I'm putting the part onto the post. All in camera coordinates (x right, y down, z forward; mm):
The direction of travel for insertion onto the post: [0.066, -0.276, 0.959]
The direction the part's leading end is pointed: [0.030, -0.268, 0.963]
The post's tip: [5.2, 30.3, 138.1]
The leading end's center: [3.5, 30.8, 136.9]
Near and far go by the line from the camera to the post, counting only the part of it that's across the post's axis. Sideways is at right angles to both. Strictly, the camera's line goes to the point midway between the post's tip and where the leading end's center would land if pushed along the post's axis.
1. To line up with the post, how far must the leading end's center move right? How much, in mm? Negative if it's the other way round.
1.6
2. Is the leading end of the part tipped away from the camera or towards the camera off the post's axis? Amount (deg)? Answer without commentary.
away, 1 degree
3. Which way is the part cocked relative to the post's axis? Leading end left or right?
left
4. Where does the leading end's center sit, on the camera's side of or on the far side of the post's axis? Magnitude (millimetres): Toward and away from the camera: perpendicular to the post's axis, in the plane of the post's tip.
far side, 0.2 mm
